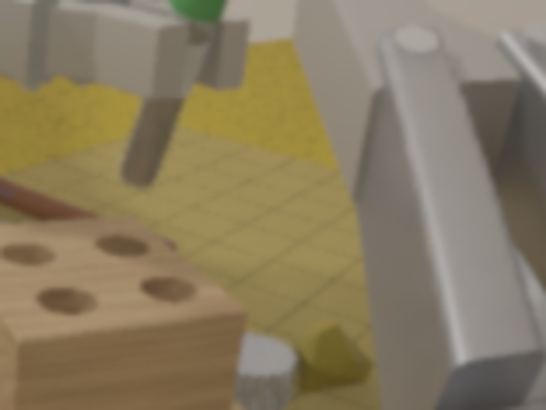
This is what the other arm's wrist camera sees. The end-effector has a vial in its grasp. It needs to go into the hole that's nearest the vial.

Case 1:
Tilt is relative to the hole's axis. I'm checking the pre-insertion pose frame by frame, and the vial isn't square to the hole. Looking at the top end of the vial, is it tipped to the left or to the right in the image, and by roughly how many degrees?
To the right, about 10°
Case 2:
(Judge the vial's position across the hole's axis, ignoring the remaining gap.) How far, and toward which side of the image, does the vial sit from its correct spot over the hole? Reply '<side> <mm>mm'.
right 1.6mm
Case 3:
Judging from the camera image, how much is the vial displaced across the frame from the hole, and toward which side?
1.6 mm toward the right
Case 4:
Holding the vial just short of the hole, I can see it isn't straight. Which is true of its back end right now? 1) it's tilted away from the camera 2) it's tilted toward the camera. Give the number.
2
